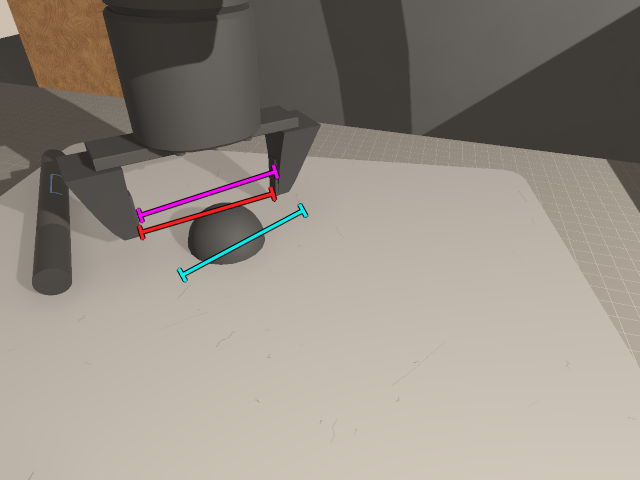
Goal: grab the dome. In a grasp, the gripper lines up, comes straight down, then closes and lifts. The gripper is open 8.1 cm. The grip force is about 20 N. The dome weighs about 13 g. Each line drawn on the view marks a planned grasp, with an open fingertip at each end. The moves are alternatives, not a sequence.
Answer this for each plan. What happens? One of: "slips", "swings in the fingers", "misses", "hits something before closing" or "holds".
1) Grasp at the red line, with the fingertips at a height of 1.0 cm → slips
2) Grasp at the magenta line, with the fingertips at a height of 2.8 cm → misses
